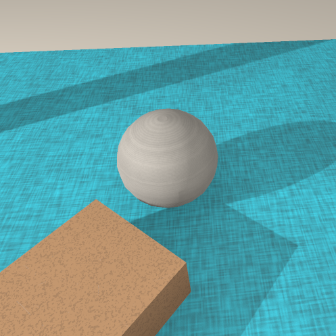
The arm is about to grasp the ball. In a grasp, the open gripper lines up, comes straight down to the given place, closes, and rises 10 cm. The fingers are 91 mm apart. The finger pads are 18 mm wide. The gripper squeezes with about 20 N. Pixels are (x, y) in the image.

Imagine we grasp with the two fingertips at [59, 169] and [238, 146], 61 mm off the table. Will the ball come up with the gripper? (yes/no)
no
